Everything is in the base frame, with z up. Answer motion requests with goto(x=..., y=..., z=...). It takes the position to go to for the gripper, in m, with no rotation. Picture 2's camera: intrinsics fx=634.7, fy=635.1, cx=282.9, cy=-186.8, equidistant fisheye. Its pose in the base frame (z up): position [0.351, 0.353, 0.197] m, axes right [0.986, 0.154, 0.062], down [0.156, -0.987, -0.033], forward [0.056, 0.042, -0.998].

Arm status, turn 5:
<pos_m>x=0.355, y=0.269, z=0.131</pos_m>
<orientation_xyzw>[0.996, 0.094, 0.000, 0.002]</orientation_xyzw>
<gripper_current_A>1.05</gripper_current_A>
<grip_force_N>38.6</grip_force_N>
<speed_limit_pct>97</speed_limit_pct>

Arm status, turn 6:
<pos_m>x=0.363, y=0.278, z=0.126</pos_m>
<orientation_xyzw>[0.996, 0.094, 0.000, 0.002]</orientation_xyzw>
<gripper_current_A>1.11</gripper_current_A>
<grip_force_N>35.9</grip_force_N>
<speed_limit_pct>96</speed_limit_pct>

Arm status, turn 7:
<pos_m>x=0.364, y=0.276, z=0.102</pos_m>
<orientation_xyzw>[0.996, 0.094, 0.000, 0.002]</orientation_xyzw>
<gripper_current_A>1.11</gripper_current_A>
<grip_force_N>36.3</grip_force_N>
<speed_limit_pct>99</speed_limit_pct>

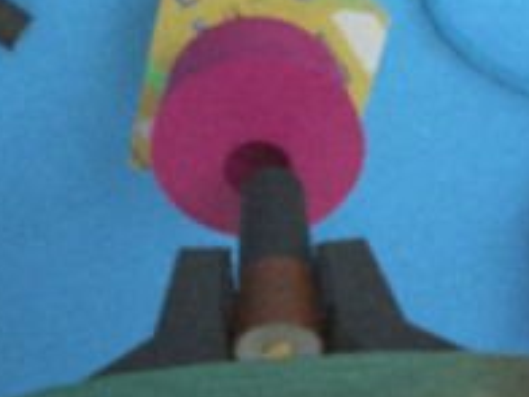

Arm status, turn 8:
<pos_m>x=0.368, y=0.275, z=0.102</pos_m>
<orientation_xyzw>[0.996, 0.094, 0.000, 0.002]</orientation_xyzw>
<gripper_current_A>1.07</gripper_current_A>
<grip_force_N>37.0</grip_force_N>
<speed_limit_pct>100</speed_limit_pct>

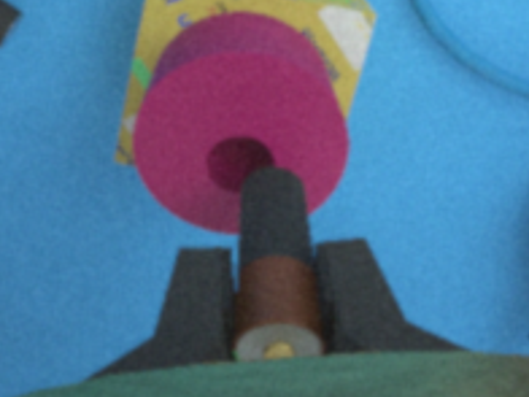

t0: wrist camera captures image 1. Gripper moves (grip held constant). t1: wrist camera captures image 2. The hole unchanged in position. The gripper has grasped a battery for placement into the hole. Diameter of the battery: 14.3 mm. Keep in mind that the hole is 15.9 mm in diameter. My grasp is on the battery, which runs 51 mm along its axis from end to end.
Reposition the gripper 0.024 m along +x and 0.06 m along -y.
goto(x=0.392, y=0.215, z=0.102)
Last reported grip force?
37.0 N
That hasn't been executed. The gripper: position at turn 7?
x=0.364, y=0.276, z=0.102
